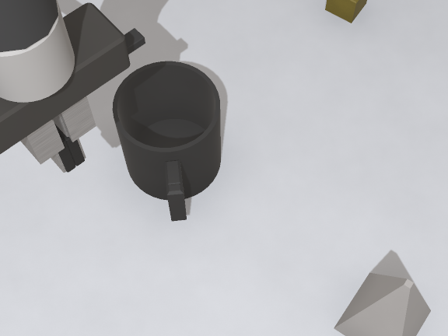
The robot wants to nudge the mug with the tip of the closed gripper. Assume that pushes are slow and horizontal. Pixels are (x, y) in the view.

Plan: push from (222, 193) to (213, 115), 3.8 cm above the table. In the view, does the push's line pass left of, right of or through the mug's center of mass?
Right of it

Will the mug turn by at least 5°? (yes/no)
yes
